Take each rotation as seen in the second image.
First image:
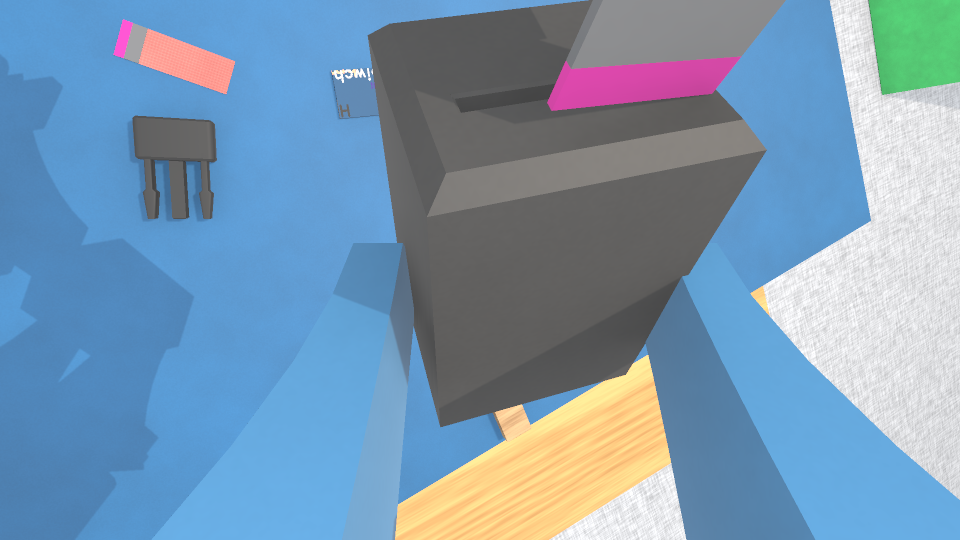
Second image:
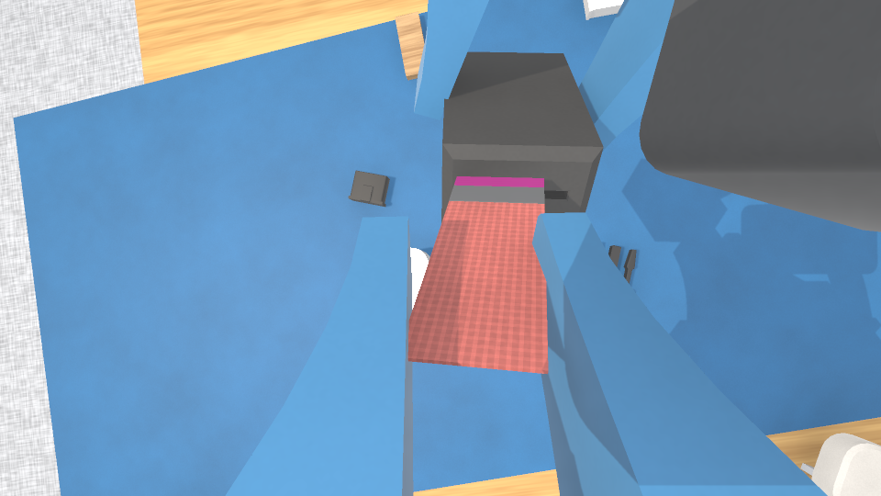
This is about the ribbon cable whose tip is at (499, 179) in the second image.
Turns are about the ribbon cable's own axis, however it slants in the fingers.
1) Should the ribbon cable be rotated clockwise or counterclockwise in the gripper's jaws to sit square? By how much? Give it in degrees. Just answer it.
3.0° clockwise

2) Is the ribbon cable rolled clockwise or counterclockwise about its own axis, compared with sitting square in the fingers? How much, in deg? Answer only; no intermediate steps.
3.0° counterclockwise
